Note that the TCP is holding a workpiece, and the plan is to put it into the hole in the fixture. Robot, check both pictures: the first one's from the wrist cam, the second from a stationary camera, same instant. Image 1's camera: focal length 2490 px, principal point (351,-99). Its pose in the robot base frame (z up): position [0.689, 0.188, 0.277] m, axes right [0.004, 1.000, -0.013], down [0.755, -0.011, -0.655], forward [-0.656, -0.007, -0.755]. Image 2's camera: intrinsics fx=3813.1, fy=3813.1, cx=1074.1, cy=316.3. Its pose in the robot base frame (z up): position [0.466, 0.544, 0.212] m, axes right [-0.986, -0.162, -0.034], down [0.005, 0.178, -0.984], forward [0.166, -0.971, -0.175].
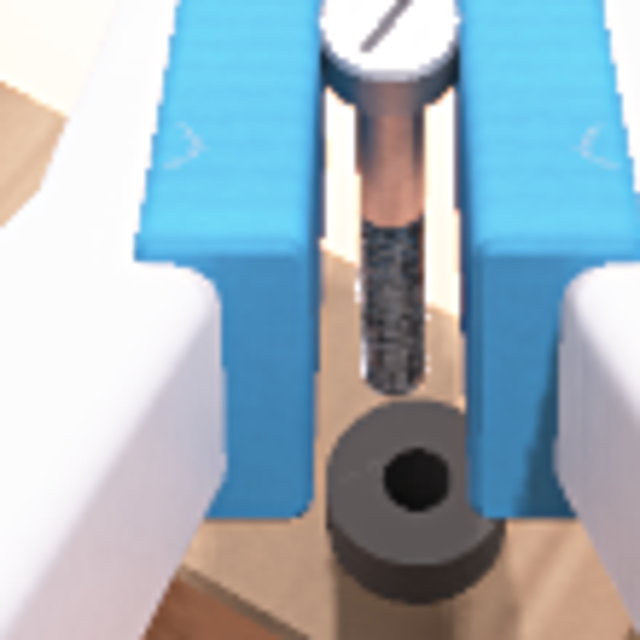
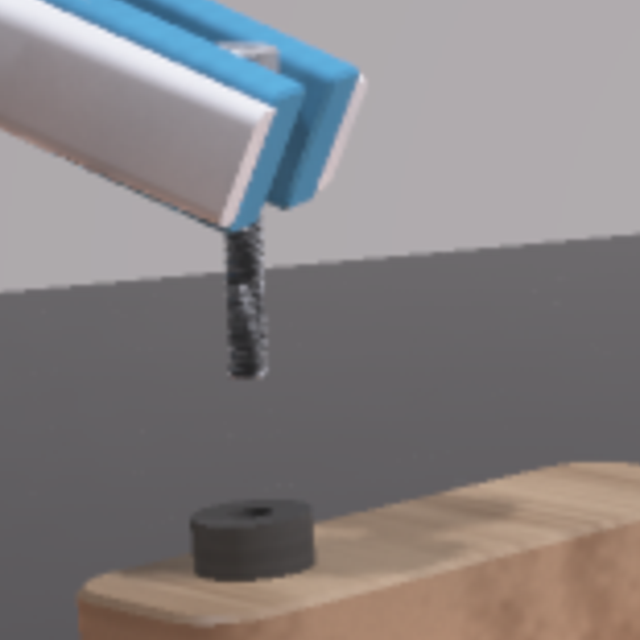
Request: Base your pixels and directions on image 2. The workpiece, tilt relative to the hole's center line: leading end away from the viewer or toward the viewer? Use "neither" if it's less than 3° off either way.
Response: neither
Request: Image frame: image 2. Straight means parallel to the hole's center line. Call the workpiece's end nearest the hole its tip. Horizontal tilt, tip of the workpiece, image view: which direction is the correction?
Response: Right
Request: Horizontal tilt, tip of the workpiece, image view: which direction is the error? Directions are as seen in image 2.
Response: Left
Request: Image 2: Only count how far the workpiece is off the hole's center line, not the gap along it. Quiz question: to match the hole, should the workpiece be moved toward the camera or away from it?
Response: Toward it
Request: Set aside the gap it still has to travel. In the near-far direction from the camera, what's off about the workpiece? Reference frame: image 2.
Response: It's too far from the camera.
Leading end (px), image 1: (393,372)
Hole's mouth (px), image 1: (417,479)
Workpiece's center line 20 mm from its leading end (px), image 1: (391,173)
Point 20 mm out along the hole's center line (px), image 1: (419,317)
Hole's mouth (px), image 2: (251,512)
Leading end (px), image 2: (247,376)
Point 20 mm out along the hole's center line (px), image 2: (236,315)
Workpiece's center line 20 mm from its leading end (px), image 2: (242,177)
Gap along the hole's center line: 1.36 cm
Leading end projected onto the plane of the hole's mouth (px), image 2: (257,509)
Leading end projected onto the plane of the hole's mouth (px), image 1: (393,479)
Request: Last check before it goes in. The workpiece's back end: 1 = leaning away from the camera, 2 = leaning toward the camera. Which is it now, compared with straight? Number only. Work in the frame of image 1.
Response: 1
